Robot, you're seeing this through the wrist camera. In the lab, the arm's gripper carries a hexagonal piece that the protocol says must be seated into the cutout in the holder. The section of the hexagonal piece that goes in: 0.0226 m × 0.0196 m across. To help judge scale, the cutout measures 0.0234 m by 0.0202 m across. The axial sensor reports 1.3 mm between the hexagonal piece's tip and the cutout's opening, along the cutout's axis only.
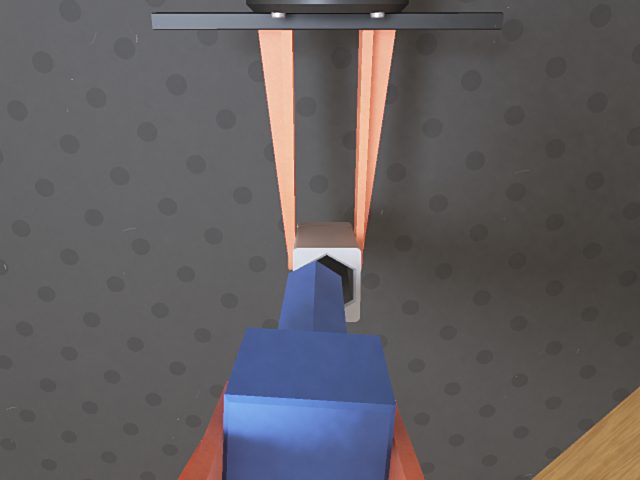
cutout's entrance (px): (326, 285)
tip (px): (314, 289)
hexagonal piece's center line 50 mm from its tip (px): (311, 343)
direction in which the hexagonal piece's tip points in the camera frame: [0.02, -0.24, 0.97]
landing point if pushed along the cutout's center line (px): (314, 288)
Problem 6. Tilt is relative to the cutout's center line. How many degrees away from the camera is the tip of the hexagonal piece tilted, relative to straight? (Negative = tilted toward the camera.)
-2°
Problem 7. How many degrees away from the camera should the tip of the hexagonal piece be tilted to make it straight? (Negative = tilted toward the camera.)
2°
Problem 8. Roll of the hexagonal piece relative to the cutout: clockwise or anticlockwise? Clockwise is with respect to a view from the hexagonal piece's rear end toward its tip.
clockwise
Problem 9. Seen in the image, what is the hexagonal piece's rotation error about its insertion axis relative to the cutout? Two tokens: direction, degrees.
clockwise 3
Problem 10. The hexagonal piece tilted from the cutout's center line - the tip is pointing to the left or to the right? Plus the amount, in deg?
right, 1°
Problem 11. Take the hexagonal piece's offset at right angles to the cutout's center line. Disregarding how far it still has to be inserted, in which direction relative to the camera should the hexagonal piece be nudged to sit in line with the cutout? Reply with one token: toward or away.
toward
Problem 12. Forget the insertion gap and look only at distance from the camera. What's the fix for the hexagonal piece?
Move it toward the camera.
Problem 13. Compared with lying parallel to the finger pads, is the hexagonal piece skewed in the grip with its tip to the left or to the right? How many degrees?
right, 1°
